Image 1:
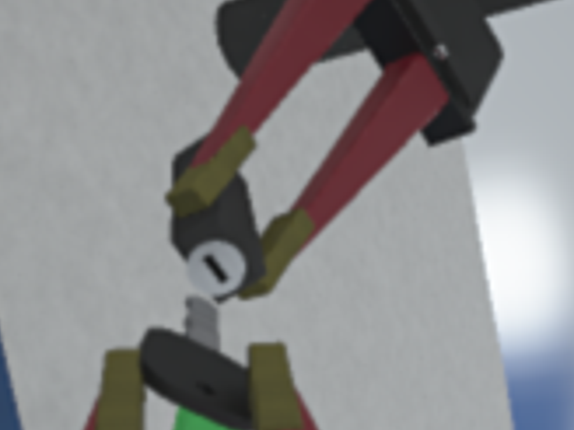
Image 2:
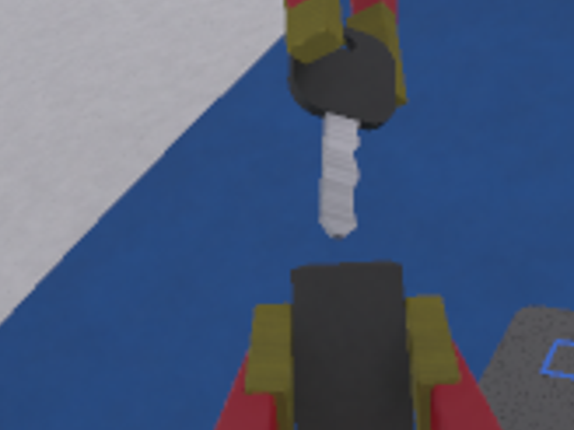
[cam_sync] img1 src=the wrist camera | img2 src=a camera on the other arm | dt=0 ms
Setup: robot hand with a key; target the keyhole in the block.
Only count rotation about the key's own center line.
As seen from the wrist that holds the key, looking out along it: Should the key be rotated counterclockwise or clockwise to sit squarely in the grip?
counterclockwise
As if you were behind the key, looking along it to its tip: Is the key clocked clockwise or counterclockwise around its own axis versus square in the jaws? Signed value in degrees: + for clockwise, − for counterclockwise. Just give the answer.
30
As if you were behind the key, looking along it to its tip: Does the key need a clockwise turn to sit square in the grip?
no
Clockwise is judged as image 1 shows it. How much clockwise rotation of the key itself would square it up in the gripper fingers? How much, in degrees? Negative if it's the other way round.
-30
